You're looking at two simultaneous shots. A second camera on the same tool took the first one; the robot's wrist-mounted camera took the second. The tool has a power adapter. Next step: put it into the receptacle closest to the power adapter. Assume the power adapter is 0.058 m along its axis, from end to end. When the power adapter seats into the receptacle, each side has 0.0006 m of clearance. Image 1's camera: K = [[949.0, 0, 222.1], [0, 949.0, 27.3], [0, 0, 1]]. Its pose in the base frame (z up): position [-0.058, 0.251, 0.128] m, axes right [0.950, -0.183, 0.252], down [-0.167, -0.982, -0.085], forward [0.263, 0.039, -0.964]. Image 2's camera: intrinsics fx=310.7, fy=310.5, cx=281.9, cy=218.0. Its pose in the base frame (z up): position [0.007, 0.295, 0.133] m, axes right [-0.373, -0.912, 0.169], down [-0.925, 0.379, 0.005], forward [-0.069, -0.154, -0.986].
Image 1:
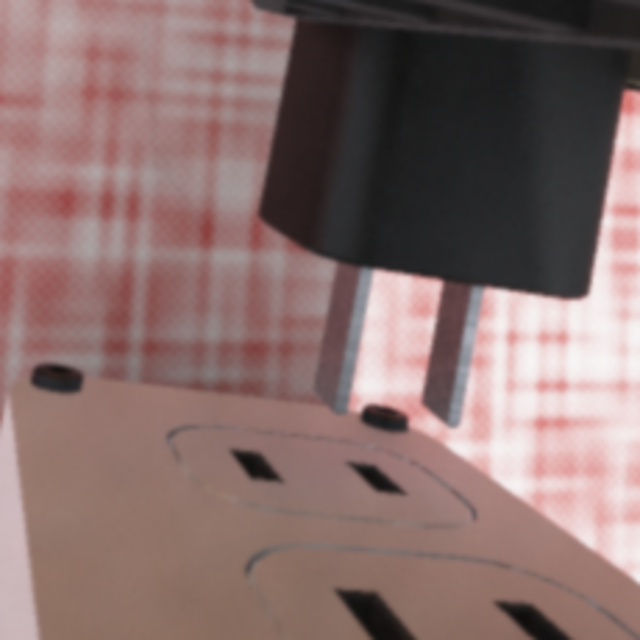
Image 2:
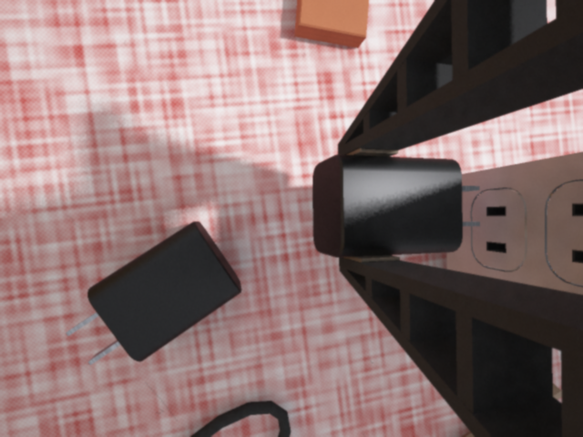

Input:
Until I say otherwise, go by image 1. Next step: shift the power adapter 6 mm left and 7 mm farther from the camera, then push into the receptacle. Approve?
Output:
Not yet. That move goes the wrong way. Tilt the power adapter's back end 4 degrees farther from the camera, pivoting on its tip. Move the power adapter 6 mm left and 7 mm closer to the camera. Then slide it straight in.
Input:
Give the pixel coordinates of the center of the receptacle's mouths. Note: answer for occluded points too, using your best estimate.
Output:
(316, 471)
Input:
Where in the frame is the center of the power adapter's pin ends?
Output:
(385, 411)
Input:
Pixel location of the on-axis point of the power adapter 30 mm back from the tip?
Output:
(437, 129)
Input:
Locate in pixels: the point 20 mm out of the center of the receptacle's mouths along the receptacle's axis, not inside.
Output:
(349, 265)
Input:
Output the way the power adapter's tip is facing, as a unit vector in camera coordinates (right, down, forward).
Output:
[-0.20, 0.98, -0.06]
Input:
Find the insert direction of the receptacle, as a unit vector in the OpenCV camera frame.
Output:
[-0.18, 0.97, -0.13]
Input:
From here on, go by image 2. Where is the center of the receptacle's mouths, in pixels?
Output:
(495, 229)
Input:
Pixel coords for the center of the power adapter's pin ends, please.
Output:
(473, 206)
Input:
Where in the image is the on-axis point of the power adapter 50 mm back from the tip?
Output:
(346, 207)
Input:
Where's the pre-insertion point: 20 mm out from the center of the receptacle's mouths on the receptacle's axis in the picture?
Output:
(445, 230)
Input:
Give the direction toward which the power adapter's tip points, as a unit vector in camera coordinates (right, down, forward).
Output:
[0.97, -0.01, 0.24]
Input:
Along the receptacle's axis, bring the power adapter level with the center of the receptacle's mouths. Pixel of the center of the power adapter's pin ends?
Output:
(486, 206)
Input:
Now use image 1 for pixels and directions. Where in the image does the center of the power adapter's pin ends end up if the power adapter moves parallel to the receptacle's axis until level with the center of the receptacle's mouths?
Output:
(376, 465)
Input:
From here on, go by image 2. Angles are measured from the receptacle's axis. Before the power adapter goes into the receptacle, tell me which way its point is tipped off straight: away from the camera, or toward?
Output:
Away
